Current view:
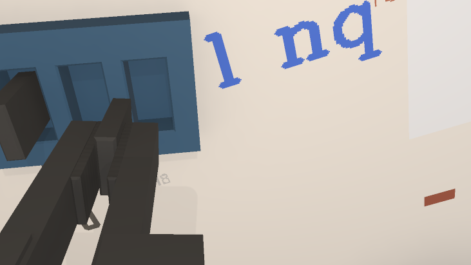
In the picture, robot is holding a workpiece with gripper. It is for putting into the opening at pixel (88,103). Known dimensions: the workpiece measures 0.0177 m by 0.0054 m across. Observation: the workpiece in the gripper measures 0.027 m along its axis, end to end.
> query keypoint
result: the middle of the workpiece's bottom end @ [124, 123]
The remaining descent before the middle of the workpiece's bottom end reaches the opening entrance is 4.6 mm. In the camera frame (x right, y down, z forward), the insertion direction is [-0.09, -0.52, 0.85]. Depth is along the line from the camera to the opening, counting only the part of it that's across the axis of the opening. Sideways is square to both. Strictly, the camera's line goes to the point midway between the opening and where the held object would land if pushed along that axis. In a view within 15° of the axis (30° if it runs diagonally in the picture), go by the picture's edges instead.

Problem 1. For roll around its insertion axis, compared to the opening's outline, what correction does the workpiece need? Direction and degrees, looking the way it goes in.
Counterclockwise 6°

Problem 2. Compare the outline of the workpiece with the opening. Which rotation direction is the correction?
Counterclockwise

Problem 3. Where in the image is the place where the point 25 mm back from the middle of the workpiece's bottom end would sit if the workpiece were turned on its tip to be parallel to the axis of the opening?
[113, 168]

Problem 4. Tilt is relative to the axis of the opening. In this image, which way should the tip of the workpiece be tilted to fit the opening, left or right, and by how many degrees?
Left, 3 degrees

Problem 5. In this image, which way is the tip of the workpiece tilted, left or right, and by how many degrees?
Right, 3 degrees

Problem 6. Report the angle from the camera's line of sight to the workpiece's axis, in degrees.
27 degrees

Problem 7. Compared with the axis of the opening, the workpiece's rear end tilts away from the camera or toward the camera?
toward

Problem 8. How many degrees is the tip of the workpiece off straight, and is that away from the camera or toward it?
2°, away from the camera

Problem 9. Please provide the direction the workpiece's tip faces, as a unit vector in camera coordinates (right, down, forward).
[-0.05, -0.48, 0.87]

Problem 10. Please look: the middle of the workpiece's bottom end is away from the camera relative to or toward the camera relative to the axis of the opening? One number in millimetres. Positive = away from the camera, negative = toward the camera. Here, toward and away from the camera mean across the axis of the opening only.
0
